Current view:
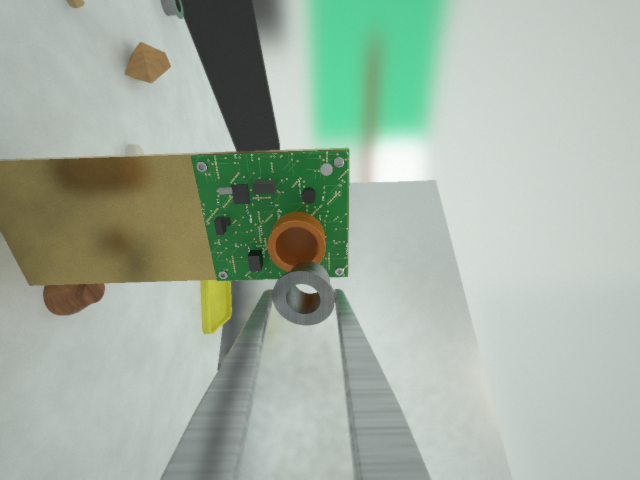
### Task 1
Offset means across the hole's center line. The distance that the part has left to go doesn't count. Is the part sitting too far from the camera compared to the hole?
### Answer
Yes
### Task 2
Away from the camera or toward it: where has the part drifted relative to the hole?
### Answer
Away from it
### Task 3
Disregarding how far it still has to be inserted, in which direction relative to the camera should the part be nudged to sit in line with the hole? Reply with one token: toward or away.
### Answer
toward
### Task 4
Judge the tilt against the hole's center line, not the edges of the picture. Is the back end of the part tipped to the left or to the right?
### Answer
left
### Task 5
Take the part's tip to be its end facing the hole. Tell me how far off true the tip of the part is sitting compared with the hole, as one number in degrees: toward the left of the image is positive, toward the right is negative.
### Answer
-7.6°
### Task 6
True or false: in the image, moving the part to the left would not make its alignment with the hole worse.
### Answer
True
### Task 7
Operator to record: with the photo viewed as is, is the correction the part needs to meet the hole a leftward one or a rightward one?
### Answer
Leftward
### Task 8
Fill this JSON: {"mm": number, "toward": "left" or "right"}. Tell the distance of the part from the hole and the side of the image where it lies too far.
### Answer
{"mm": 8.0, "toward": "right"}
